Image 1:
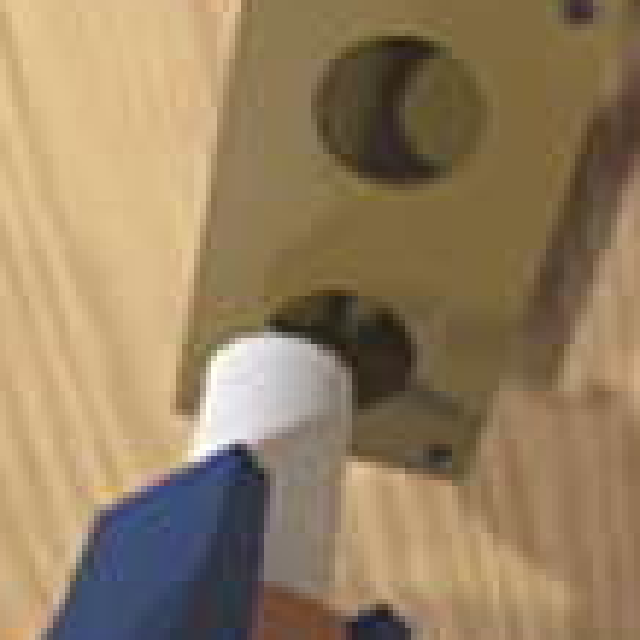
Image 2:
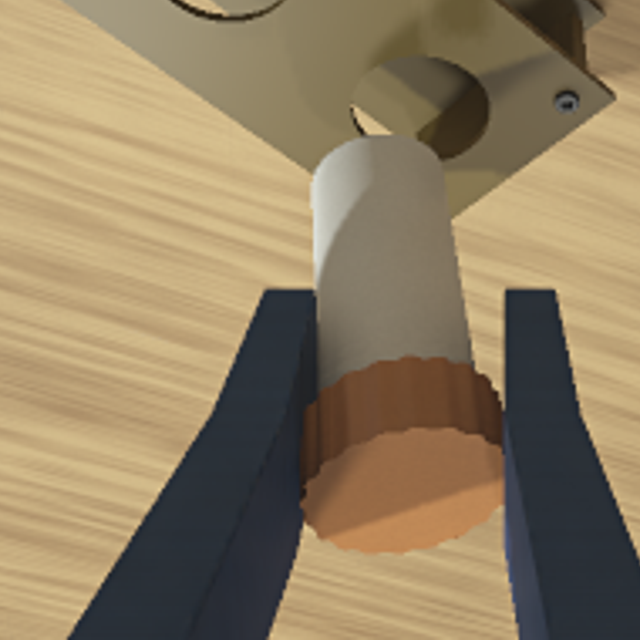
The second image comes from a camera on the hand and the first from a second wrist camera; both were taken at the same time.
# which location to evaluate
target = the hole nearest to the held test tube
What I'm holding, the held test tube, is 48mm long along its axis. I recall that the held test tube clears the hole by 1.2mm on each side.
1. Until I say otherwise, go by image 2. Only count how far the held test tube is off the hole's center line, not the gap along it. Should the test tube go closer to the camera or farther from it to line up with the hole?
Closer

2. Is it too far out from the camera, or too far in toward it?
Too far out from the camera, 4.4 mm.

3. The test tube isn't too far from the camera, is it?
Yes, it is.

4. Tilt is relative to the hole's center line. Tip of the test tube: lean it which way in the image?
Right

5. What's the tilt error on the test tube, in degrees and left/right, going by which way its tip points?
10° left

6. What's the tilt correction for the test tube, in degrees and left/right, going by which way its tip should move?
10° right

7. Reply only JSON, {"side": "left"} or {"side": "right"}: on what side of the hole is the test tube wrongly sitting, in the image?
{"side": "left"}

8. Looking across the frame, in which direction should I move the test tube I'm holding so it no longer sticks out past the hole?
To the right.

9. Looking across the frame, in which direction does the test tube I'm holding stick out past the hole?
To the left.
